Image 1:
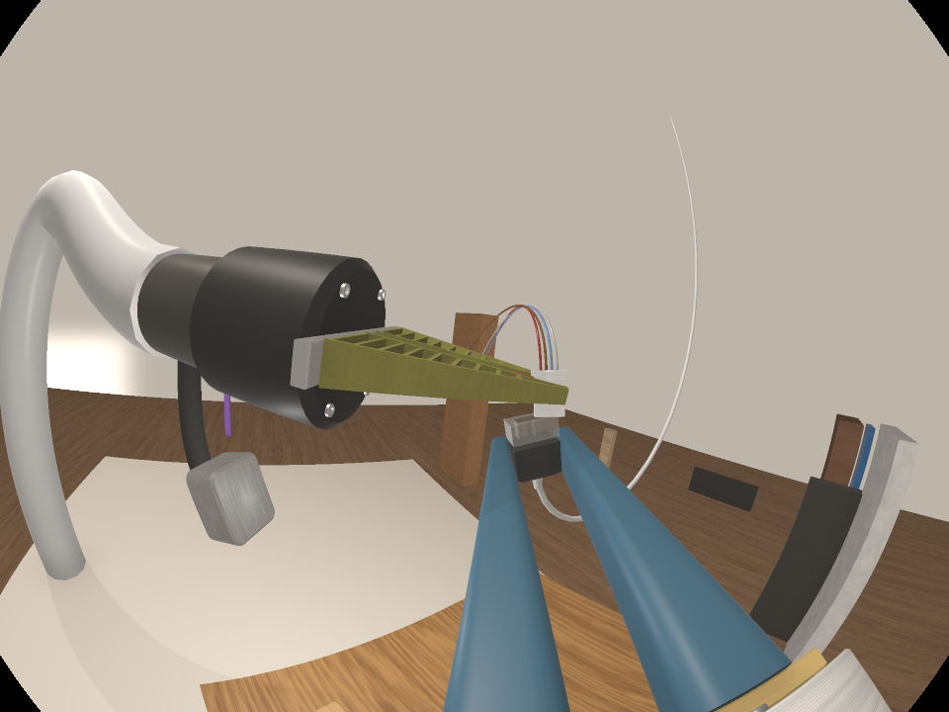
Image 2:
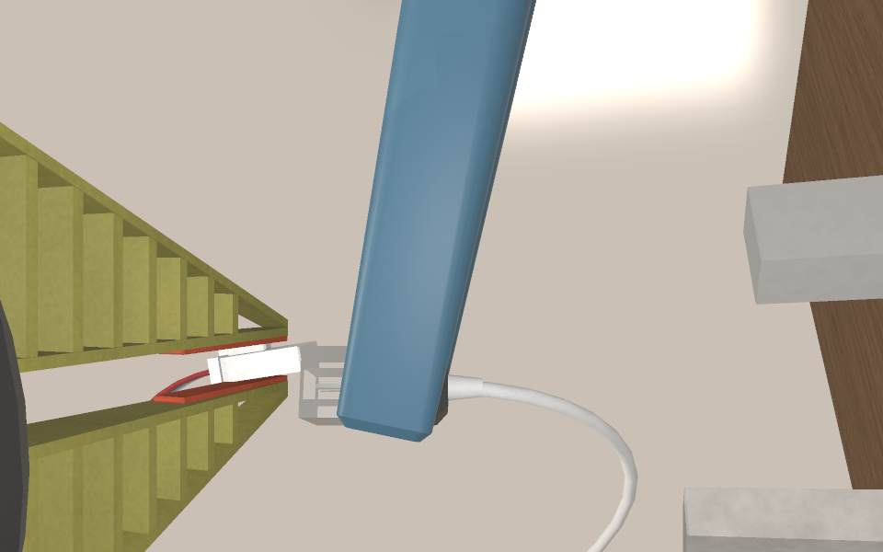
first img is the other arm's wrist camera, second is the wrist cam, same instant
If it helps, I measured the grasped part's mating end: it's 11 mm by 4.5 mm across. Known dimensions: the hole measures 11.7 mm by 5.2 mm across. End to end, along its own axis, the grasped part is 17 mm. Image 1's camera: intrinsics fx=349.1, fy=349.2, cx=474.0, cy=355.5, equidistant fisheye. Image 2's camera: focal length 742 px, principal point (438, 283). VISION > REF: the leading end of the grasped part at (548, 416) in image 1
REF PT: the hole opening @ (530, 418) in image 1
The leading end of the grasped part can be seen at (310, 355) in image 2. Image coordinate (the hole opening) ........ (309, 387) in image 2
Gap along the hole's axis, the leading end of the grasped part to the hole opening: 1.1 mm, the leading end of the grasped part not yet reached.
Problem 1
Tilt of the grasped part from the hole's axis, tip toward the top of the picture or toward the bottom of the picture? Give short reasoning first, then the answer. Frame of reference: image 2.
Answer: Tip at (310, 355)
10 mm back along its center line: (258, 363)
If it were straight, that would be at (255, 355)
The difference has a component of 7.7 px toward the bottom of the picture
At about 5.47 px/mm, that's 7.7 / 5.47 = 1.4 mm
Its back end leans asin(1.4 / 10) = 8° that way, so its tip points toward the top of the picture
Final answer: Up
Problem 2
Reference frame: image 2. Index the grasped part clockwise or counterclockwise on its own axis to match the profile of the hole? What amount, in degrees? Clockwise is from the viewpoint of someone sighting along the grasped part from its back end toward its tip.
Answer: 15° counterclockwise
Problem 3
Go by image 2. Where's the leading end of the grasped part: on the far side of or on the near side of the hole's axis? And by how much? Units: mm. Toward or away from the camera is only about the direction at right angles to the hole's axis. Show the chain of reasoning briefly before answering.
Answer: Image 2: tip at (310, 355), hole at (309, 387)
Image 1: tip at (548, 416), hole at (530, 418)
Let g be the gap along the axis, d the offset away from image 2's camera, and s the offset downward in image 2
s ≈ -5.8 mm
In image 2 it looks 0.1 mm out along the axis: 0.98 g - 0.17 d = 0.1
In image 1 it looks 6.8 mm across the axis (right is positive): 0.99 d - 0.12 s = 6.8
Solving: g = 1.2 mm, d = 6.2 mm
Final answer: 6.2 mm to the far side
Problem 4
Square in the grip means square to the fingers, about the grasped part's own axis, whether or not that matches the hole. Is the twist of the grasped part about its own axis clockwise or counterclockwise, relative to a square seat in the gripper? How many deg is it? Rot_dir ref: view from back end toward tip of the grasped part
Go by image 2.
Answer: 1° clockwise
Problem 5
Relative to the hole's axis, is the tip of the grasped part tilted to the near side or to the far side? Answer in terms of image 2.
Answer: Near side
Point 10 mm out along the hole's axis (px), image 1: (526, 392)
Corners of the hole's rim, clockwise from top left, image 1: (513, 419), (542, 413), (547, 416), (517, 423)
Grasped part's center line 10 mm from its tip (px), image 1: (549, 388)
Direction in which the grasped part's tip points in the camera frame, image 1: [0.01, 1.00, -0.04]
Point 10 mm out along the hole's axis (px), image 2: (252, 388)
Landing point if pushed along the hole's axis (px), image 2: (316, 355)
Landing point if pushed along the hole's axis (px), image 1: (549, 419)
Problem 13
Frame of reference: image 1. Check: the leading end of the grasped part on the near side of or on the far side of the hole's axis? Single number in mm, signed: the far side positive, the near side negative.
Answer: -4.8
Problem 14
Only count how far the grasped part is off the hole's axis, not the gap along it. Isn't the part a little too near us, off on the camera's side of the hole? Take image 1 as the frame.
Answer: Yes
